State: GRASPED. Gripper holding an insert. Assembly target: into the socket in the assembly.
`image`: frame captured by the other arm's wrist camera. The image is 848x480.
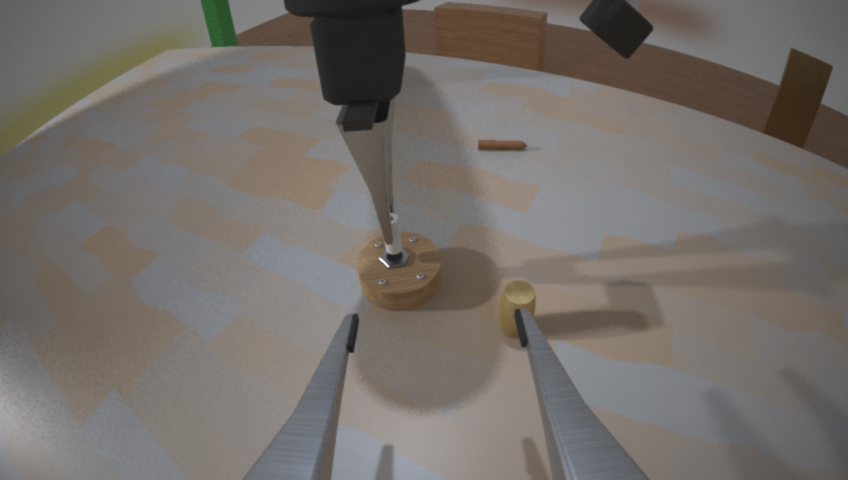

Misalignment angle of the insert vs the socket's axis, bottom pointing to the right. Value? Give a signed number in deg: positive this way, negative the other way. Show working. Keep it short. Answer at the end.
Bottom at [394, 248]
10 mm back along its center line: [392, 238]
If it were straight, that would be at [392, 238]
The difference has a component of 0.0 px to the right
At about 1.49 px/mm, that's 0.0 / 1.49 = 0.0 mm
Its top leans asin(0.0 / 10) = 0° that way
=> 0
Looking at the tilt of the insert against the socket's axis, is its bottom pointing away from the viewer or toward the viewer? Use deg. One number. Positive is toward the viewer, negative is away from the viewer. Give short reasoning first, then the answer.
If it were straight, the insert would be seen about 46° from end-on
It's seen about 46° from end-on
Its top leans 46 - 46 = 0°
=> 0
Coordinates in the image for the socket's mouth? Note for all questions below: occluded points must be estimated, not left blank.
[394, 255]
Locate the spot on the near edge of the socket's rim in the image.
[395, 261]
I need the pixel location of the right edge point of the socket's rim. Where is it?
[402, 254]
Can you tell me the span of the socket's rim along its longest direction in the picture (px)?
17
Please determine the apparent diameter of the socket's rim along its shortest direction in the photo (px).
12
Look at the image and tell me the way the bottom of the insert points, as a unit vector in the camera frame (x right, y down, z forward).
[0.05, 0.72, 0.69]
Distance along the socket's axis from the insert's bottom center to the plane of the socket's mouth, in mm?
7.0 mm
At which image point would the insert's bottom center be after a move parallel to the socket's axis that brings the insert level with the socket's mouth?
[395, 255]
